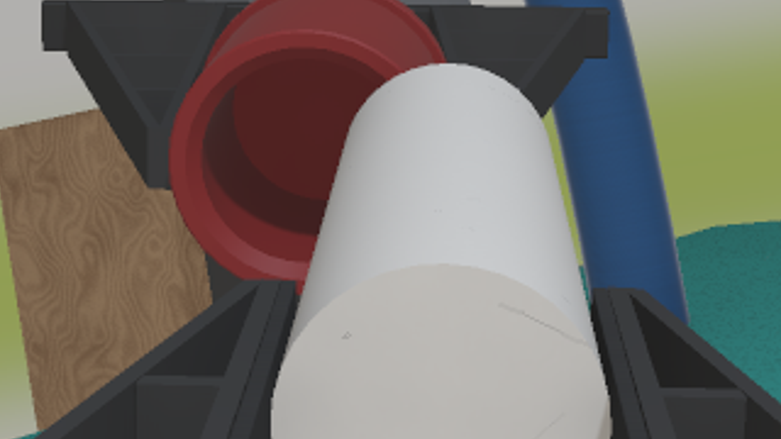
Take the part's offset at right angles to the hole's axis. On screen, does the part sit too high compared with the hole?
Yes
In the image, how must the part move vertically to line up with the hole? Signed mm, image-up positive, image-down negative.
-0.6 mm
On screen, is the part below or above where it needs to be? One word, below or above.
above
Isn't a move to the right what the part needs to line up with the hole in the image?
No
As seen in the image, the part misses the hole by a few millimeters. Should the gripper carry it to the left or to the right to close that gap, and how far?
To the left, 20.5 mm
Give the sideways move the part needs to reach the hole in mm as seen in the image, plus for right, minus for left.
-20.5 mm
